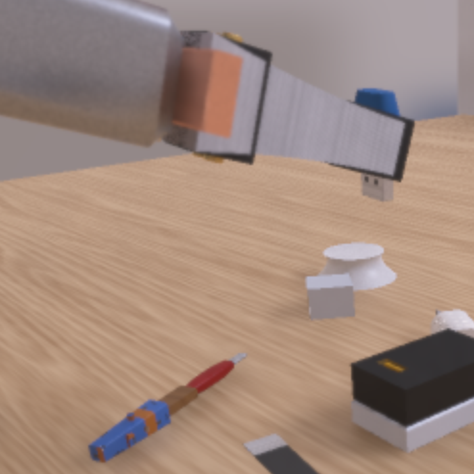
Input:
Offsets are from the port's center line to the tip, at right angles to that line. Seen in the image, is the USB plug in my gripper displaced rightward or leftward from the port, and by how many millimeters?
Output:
Leftward, 3 mm
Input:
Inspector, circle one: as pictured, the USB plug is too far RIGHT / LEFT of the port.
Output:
Left
